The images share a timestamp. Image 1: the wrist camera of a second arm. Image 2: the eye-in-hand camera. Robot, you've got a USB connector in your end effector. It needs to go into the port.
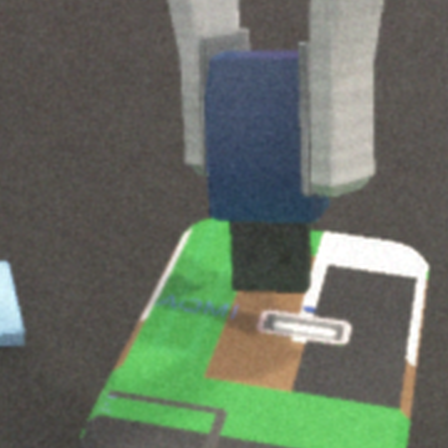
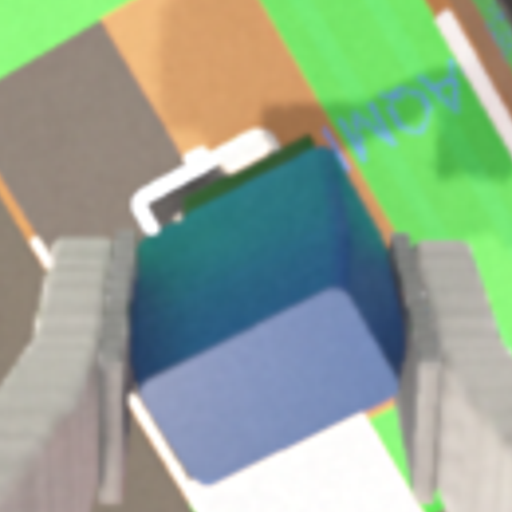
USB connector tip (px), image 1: (272, 288)
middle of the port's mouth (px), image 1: (304, 327)
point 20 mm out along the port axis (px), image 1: (315, 213)
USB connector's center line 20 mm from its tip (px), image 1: (268, 163)
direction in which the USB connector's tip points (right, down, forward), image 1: [0.04, 0.96, 0.27]
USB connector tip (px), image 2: (258, 187)
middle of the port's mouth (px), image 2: (216, 195)
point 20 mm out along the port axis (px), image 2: (158, 267)
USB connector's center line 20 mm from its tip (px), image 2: (263, 285)
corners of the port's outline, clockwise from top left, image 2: (141, 203), (262, 137), (292, 187), (171, 252)
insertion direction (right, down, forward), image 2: [0.17, -0.24, 0.95]
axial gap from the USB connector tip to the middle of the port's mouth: 5.9 mm
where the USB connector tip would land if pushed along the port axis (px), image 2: (271, 168)
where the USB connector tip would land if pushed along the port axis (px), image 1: (269, 321)

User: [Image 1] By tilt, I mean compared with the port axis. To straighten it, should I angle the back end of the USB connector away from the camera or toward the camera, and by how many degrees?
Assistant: Toward the camera, 12 degrees

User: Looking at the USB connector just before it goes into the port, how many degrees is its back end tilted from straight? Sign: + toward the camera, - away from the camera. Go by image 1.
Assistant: -12°

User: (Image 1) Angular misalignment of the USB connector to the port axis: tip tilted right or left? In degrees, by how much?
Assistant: right, 7°

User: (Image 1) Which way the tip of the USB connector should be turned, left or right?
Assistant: It should be turned to the left.

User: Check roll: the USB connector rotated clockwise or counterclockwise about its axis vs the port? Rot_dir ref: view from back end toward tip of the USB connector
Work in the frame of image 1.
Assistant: clockwise

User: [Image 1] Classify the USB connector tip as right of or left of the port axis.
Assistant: left

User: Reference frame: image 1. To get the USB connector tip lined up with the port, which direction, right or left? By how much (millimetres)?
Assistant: right, 5.5 mm

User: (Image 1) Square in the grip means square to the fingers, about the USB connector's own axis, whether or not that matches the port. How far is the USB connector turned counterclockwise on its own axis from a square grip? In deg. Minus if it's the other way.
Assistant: 30

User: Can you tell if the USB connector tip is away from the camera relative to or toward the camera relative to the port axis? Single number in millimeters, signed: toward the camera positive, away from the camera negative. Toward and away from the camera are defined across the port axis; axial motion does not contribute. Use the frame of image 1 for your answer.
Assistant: -0.8

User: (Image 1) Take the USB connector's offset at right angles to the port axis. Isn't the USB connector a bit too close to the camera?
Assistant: No

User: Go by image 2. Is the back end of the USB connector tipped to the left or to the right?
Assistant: right

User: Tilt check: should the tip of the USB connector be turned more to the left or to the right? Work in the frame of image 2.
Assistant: right
